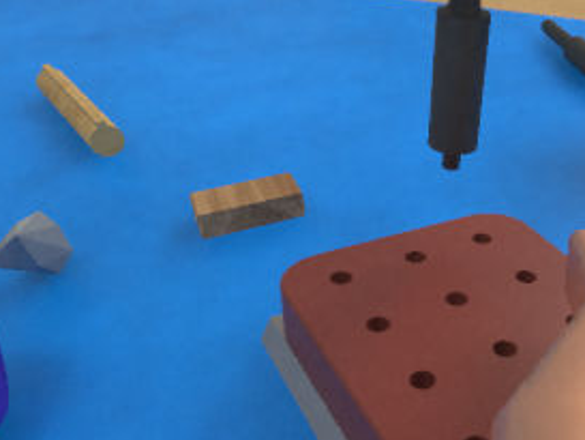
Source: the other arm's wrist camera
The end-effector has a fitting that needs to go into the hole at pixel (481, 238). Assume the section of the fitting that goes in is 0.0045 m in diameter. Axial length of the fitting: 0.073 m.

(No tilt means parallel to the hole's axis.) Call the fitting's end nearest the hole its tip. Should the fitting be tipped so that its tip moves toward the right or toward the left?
Its tip should move toward the right.

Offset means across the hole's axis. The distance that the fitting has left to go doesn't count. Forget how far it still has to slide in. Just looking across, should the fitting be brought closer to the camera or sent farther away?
closer

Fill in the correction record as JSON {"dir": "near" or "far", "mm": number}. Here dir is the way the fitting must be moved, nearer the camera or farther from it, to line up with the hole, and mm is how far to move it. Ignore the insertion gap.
{"dir": "near", "mm": 8}

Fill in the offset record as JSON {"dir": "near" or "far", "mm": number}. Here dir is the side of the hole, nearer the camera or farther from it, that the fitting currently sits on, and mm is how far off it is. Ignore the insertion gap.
{"dir": "far", "mm": 8}

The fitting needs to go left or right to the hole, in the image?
Right

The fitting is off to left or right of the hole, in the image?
Left

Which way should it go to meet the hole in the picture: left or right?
Right
